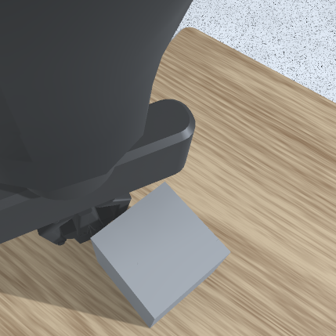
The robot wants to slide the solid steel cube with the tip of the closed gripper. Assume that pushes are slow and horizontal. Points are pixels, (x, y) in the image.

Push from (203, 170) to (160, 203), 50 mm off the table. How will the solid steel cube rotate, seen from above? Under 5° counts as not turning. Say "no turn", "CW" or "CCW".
CCW
